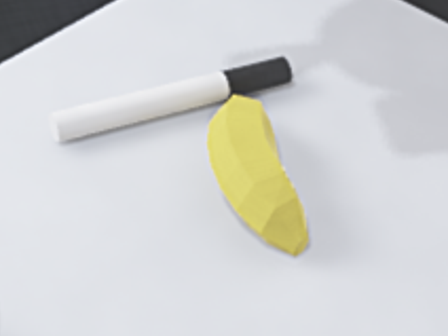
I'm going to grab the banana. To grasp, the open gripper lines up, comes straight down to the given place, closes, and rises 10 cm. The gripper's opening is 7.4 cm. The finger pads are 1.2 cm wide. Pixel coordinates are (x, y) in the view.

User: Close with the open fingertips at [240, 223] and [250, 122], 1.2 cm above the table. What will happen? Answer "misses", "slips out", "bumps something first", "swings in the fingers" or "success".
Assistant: bumps something first
